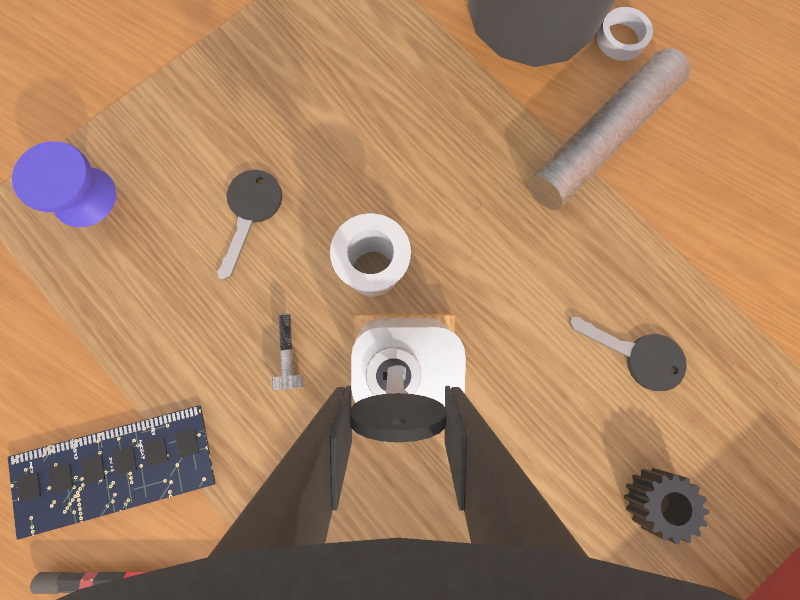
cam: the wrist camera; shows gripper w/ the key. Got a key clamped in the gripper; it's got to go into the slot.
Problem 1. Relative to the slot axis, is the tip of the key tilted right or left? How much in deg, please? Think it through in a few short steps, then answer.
Tip at [398, 368]
50 mm back along its center line: [398, 421]
If it were straight, that would be at [402, 406]
The difference has a component of 4.6 px left
At about 3.7 px/mm, that's 4.6 / 3.7 = 1.2 mm
Its tail end leans asin(1.2 / 50) = 1° that way, so its tip points right
Answer: 1 degree right
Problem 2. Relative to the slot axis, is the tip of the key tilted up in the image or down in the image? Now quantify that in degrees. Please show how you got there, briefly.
Tip at [398, 368]
50 mm back along its center line: [398, 421]
If it were straight, that would be at [402, 406]
The difference has a component of 15.4 px down in the image
At about 3.63 px/mm, that's 15.4 / 3.63 = 4.2 mm
Its tail end leans asin(4.2 / 50) = 5° that way, so its tip points up in the image
Answer: 5 degrees up
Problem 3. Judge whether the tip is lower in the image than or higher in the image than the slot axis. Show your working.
Tip at [398, 368], slot at [393, 375]
Gap along the axis ≈ 3.3 mm
Pushed straight in, it lands at [397, 366]
Its miss has a component of 9.4 px up in the image
Scale that way ≈ 2.57 px/mm
Offset = 9.4 / 2.57 = 3.7 mm
Answer: higher
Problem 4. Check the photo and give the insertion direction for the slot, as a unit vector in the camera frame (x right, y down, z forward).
[-0.03, -0.07, 1.00]
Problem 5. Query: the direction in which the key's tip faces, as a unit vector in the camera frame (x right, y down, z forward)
[0.00, -0.15, 0.99]
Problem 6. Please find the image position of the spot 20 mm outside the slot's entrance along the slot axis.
[394, 389]
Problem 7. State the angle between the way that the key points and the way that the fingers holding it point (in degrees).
0
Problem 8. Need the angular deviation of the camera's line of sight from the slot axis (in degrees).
13
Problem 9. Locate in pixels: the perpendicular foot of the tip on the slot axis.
[393, 377]
